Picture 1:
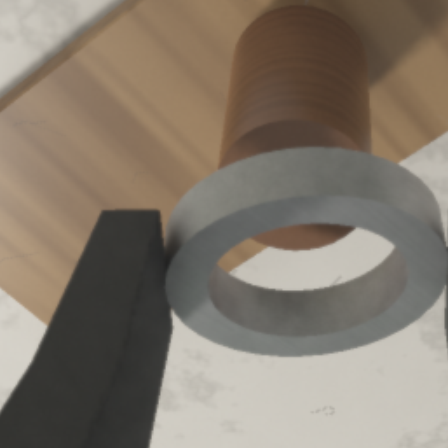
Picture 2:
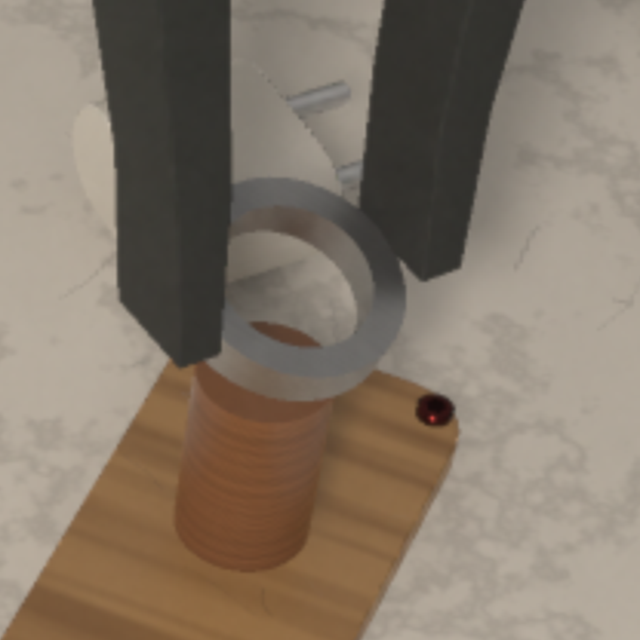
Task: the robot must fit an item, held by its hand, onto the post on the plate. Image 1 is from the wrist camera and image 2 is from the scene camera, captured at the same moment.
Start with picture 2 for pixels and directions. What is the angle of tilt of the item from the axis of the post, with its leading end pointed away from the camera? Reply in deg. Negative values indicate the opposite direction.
11

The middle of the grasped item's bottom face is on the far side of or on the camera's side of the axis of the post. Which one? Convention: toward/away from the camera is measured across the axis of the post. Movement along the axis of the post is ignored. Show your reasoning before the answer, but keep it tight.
Picture 2: leading end at (278, 301), post at (265, 372)
Picture 1: leading end at (304, 235), post at (295, 187)
Let g be the gap along the axis, d the offset away from picture 2's camera, and s the offset to the right in picture 2
s ≈ 0.2 mm
In picture 2 it looks 10.8 mm out along the axis: 0.71 g + 0.71 d = 10.8
In picture 1 it looks 6.0 mm out along the axis: 0.57 g - 0.68 d + 0.46 s = 6.0
Solving: g = 13.0 mm, d = 2.2 mm
Final answer: Far side

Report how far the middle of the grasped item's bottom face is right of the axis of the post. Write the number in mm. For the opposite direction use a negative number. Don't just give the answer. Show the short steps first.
Leading end at (278, 301), post at (265, 372)
Gap along the axis ≈ 13.1 mm
Pushed straight on, it lands at (268, 362)
Its miss has a component of 1.3 px right
Scale that way ≈ 6.62 px/mm
Offset = 1.3 / 6.62 = 0.2 mm
Final answer: 0.2

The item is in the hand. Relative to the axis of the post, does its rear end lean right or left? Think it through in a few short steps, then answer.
Leading end at (278, 301)
10 mm back along its center line: (301, 266)
If it were straight, that would be at (286, 253)
The difference has a component of 16.7 px right
At about 6.81 px/mm, that's 16.7 / 6.81 = 2.5 mm
Its rear end leans asin(2.5 / 10) = 14° that way, so its leading end points left
Final answer: Right

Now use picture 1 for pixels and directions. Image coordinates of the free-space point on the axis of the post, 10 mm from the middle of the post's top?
(293, 231)

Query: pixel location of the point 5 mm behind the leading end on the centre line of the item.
(307, 268)

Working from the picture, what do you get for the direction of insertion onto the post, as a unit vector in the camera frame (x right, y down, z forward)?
[-0.02, -0.60, 0.80]

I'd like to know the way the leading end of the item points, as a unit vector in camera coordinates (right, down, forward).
[-0.10, -0.81, 0.58]

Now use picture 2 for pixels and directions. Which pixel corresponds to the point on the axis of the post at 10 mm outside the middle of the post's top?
(273, 325)

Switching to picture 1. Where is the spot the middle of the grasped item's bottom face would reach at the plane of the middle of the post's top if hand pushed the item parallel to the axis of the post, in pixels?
(306, 177)

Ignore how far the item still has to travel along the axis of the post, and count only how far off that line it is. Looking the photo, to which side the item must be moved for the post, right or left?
Left

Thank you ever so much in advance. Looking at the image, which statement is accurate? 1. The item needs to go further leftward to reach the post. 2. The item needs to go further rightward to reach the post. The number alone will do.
1

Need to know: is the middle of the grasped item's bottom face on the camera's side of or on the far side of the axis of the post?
Camera's side

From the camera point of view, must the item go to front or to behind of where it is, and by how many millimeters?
To behind, 1.7 mm

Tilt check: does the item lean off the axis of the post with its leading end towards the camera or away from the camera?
Towards

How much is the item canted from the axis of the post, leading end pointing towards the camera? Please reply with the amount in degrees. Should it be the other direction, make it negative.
17
